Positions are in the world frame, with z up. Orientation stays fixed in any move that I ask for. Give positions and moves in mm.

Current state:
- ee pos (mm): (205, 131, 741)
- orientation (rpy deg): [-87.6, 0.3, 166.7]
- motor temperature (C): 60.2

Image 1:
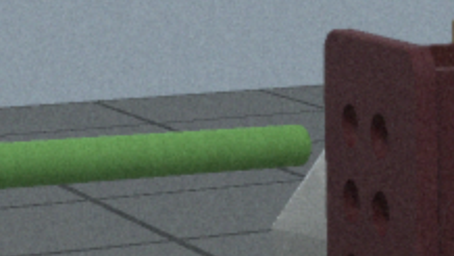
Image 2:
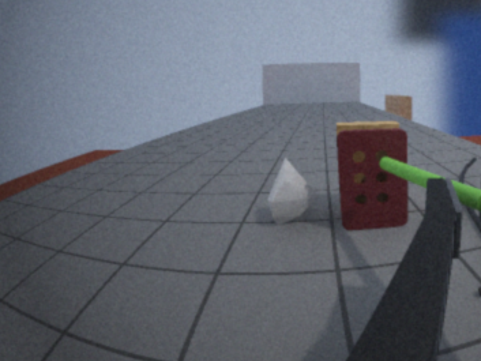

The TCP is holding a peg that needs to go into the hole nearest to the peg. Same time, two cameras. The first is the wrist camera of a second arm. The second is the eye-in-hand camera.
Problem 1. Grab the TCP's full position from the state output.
(205, 131, 741)
